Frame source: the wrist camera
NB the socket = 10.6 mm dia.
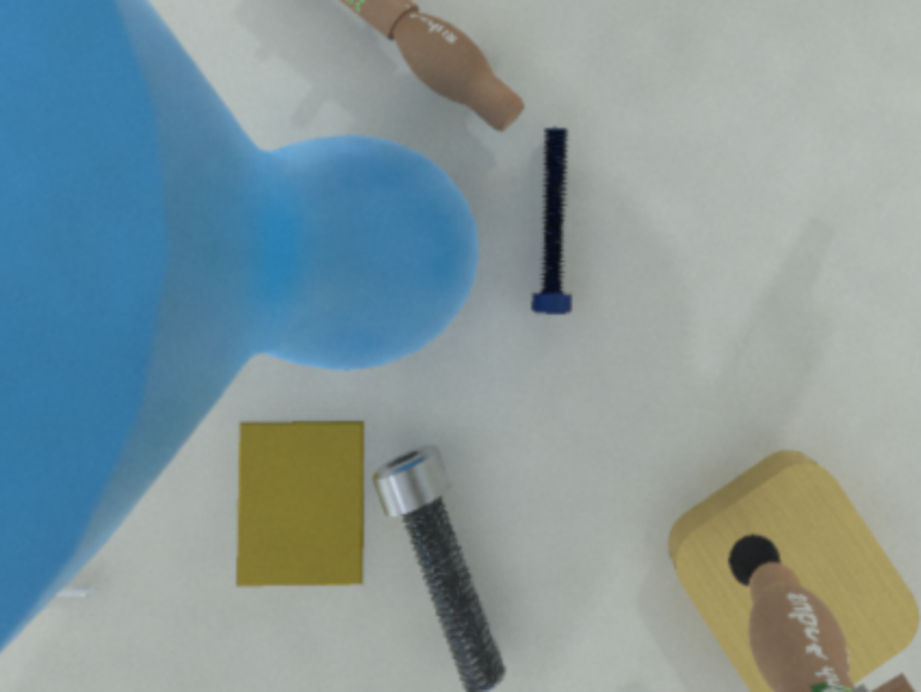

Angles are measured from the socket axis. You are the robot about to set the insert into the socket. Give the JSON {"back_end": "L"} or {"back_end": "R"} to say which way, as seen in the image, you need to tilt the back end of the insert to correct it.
{"back_end": "R"}
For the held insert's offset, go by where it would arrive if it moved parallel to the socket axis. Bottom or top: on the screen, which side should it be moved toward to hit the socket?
bottom
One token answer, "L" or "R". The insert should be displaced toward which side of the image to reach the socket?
R
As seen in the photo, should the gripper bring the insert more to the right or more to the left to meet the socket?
It should bring it more to the right.
